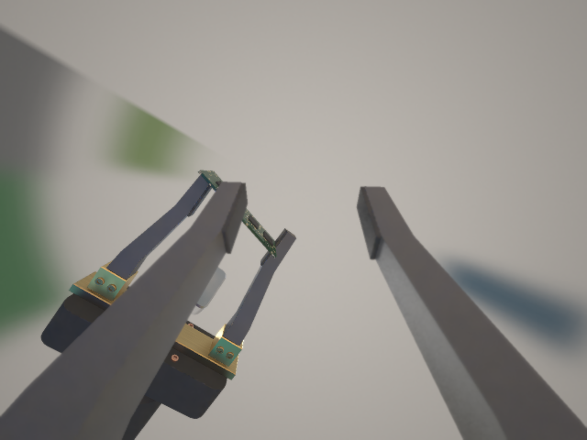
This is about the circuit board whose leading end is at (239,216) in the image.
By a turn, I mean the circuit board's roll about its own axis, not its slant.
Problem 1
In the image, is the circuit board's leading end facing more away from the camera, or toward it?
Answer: toward
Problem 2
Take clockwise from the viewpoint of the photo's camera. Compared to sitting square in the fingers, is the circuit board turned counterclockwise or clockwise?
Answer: clockwise
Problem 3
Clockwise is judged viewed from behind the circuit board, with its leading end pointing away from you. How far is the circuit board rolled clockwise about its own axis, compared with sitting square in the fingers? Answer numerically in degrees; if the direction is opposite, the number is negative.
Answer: -14
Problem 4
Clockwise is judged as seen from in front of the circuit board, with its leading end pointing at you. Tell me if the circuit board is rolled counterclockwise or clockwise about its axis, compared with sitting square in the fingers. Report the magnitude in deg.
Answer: clockwise, 14°
